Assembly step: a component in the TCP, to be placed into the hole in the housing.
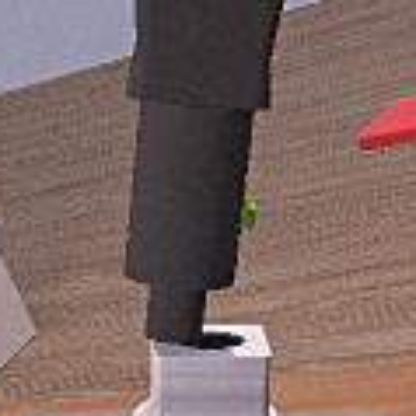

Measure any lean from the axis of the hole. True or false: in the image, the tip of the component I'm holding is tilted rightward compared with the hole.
False
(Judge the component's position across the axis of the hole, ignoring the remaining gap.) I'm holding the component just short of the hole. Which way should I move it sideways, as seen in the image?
Right.
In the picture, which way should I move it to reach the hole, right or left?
right
